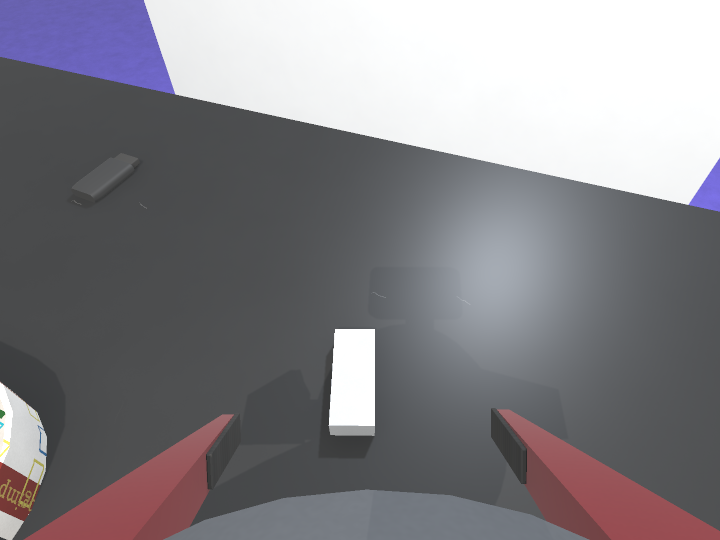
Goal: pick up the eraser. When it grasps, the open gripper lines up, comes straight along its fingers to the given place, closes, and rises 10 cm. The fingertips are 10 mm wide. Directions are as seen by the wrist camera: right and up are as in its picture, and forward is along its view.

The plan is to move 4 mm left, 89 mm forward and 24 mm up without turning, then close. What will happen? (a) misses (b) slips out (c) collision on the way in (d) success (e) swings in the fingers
a

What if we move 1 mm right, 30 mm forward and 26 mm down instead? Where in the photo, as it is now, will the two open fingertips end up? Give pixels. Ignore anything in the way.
(262, 468) and (471, 464)

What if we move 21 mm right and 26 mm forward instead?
(311, 404) and (525, 400)

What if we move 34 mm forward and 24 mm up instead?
(262, 340) and (467, 336)

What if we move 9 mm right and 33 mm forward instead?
(282, 399) and (489, 395)
